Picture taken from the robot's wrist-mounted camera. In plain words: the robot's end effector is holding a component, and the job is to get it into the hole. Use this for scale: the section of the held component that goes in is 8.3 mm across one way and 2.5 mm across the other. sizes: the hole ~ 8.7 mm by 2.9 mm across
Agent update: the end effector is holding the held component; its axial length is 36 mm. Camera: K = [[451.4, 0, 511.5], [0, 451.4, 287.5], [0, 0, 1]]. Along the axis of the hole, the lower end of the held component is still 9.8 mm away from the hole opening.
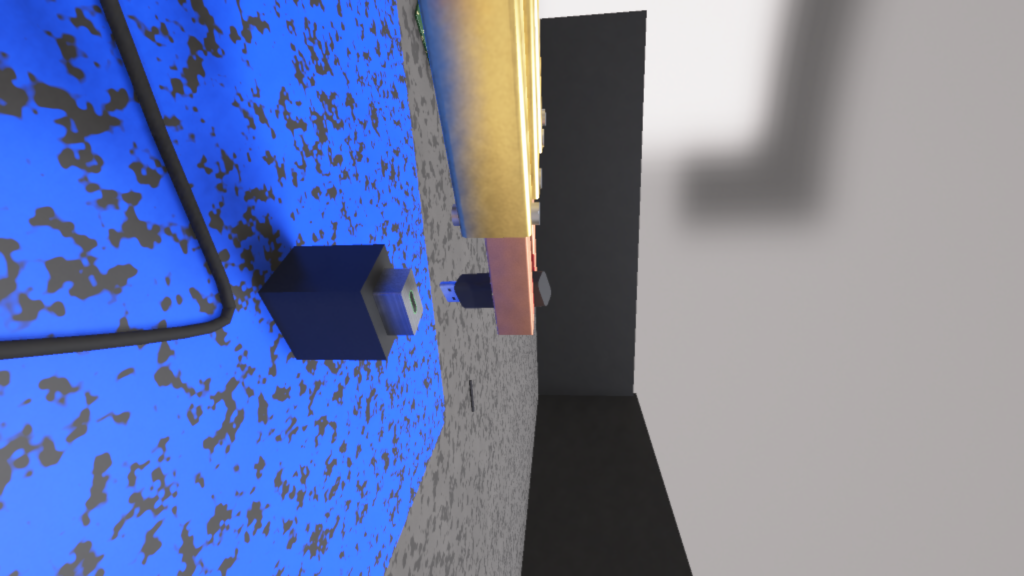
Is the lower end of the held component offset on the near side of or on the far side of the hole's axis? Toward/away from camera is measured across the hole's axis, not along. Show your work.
Tip at (444, 291), hole at (413, 302)
Gap along the axis ≈ 9.8 mm
Pushed straight in, it lands at (416, 292)
Its miss has a component of 3.3 px to the far side
Scale that way ≈ 0.98 px/mm
Offset = 3.3 / 0.98 = 3.4 mm
So: Far side

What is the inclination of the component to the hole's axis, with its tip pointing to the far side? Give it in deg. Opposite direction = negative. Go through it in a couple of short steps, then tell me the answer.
If it were straight, the component would be seen about 75° from end-on
It's seen about 56° from end-on
Its tail end leans 75 - 56 = 19° to the near side, so its tip points to the far side
So: 19
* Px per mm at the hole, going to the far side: 1.0
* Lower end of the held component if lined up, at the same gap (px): (442, 301)
